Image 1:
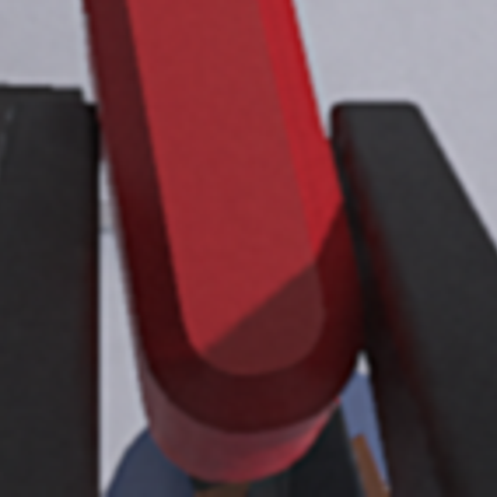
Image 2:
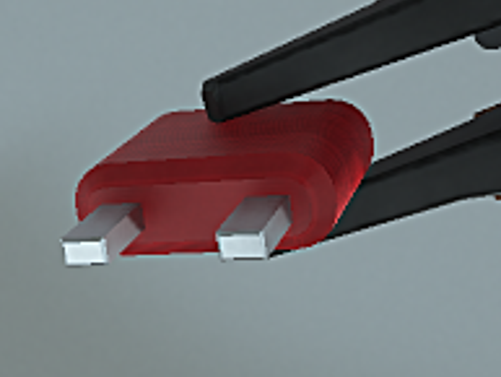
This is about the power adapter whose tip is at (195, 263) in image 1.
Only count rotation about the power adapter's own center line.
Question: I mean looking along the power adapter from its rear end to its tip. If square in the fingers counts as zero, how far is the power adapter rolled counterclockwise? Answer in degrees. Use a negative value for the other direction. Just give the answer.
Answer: +9
